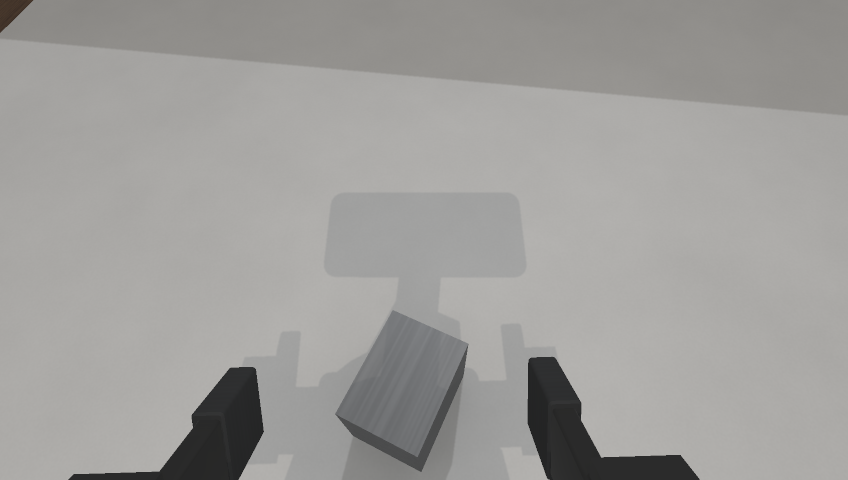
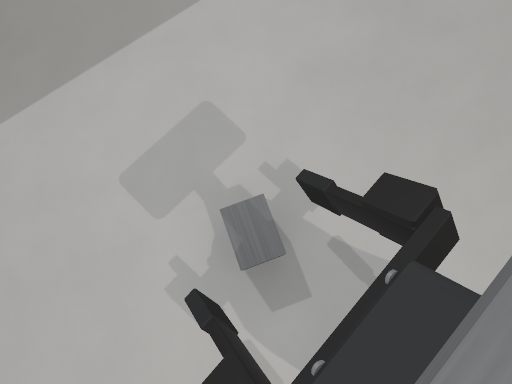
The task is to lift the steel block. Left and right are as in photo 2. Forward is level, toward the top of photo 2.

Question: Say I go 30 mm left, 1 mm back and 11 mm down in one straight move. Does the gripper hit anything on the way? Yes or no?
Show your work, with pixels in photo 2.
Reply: Path of the gripper's tip: (257, 241) to (198, 245)
Height above the table: 34 mm to 22 mm
After 22 mm, a finger hits the steel block at (263, 193).
Answer: Yes
